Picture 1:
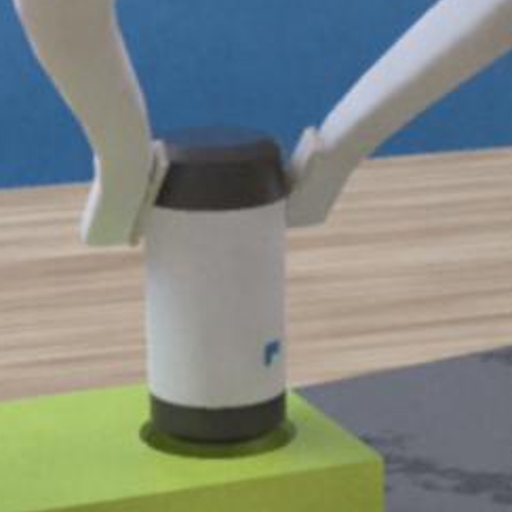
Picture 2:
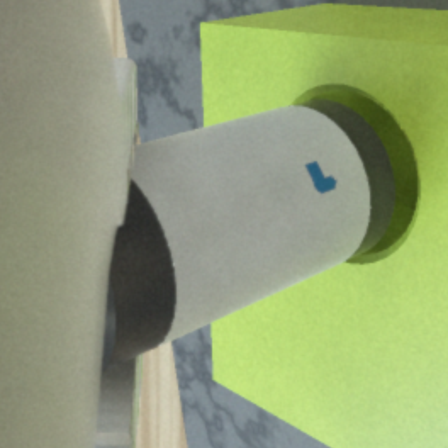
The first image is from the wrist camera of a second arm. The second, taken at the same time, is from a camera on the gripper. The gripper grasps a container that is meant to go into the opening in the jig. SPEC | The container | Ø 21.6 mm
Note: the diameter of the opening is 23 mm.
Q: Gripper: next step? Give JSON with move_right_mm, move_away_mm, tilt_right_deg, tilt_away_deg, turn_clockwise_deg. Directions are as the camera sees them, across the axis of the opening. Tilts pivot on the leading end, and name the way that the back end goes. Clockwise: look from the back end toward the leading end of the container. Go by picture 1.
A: {"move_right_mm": -0.1, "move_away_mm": -0.1, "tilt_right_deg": 0, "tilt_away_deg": 0, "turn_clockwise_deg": 0}
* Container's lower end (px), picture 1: (218, 426)
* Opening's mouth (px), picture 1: (217, 431)
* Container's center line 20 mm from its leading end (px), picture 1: (215, 305)
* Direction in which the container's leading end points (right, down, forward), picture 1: [0.04, 0.96, 0.27]
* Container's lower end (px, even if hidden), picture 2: (336, 176)
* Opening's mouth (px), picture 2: (340, 175)
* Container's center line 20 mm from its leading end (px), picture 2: (228, 214)
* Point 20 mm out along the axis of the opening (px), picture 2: (233, 214)
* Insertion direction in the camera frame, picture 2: [0.77, -0.26, 0.59]
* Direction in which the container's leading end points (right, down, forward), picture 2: [0.77, -0.26, 0.59]
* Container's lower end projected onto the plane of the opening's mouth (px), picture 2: (340, 174)
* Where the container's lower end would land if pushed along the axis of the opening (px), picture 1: (218, 431)
